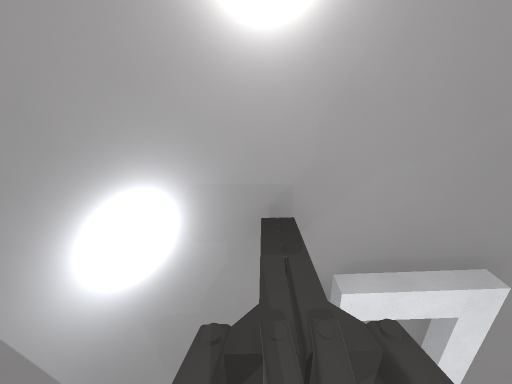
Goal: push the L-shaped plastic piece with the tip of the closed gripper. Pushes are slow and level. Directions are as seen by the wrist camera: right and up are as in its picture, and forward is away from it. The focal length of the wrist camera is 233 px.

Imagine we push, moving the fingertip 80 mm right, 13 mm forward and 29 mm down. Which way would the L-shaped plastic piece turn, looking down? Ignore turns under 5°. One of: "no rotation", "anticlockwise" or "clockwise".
no rotation
